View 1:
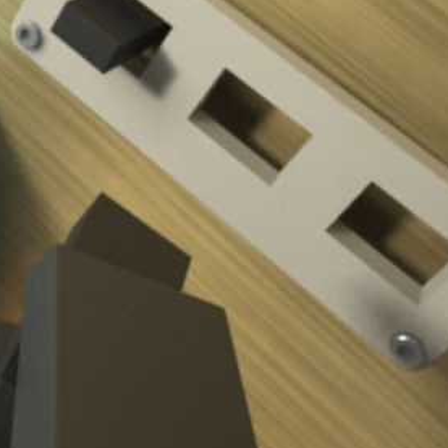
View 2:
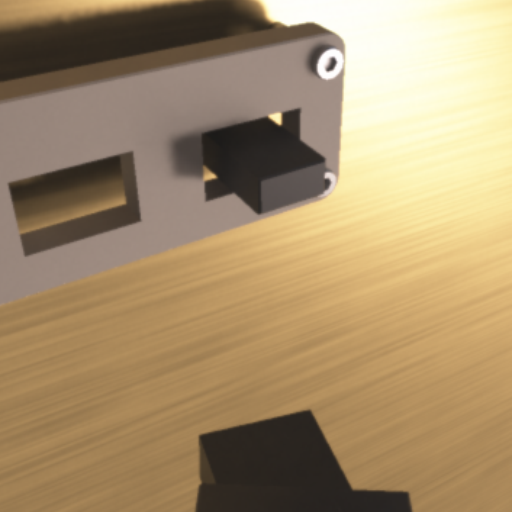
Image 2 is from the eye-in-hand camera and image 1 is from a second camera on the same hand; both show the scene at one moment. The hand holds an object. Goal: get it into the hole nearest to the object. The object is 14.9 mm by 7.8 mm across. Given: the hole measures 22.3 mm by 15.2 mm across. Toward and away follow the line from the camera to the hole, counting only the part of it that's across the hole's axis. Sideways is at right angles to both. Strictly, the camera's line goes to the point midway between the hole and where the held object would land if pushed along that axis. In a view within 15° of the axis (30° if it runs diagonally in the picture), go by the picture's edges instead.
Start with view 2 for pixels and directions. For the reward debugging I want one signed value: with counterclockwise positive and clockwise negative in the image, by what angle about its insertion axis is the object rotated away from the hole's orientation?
-3°

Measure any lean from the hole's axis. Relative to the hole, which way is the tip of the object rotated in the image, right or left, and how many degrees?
Right, 11 degrees

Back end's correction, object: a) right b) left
a

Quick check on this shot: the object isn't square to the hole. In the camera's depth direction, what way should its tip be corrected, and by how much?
Toward the camera, 6°

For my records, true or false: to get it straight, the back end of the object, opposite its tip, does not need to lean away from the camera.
False

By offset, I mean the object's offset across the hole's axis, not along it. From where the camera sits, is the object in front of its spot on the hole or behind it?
behind

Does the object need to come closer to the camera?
Yes.
